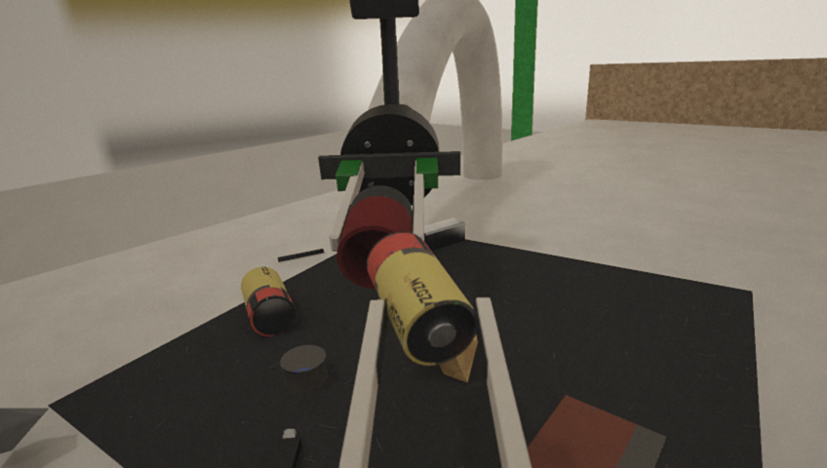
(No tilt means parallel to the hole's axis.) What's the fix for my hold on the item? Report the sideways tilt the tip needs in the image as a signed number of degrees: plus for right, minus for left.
19°
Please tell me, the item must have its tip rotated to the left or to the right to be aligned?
To the right.
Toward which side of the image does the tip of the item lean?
Left
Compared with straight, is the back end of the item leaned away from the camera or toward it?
Toward the camera
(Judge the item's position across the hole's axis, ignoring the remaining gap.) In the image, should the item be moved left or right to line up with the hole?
Left
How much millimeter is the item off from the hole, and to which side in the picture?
13 mm to the right
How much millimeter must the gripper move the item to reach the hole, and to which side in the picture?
13 mm to the left
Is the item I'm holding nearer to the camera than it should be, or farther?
It's nearer than it should be.
